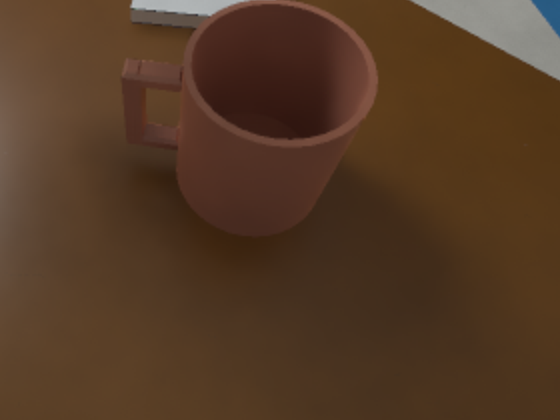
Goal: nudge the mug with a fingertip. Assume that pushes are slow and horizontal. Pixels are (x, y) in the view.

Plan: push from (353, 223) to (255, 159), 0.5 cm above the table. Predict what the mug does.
It slides, and turns counterclockwise by about 25° (seen from above).

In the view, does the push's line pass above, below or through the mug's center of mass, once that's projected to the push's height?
Above it

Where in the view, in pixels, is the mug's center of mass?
(247, 131)
